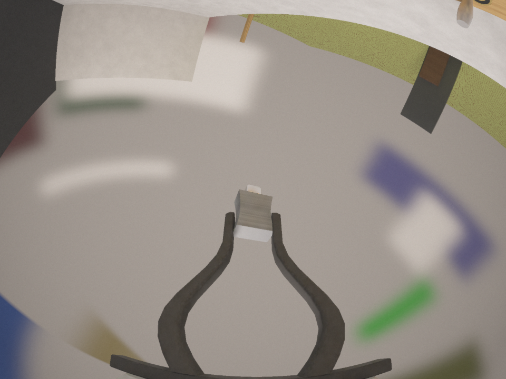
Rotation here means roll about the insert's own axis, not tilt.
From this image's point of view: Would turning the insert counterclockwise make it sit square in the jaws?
yes

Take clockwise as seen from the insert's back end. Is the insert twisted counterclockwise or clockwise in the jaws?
clockwise
